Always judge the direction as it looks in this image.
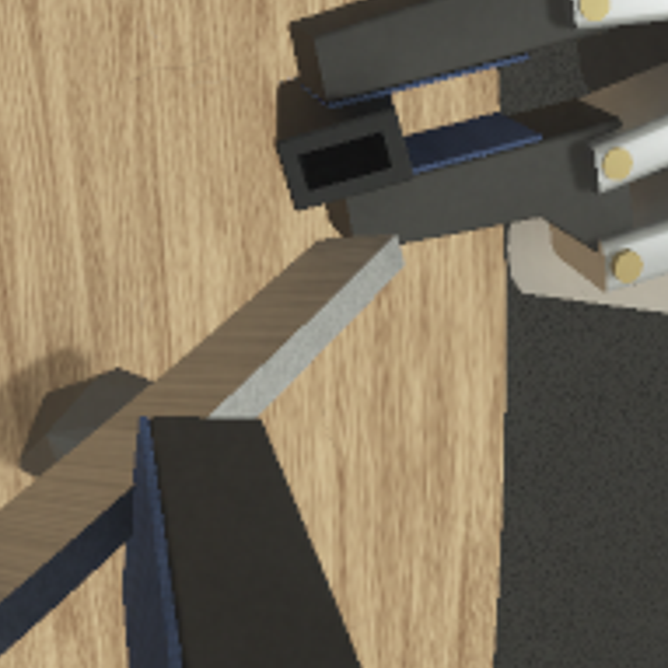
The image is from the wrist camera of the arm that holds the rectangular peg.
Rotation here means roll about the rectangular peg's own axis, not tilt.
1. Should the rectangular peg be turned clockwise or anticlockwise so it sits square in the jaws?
Clockwise
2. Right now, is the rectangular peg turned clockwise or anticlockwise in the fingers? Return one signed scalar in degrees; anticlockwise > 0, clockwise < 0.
27
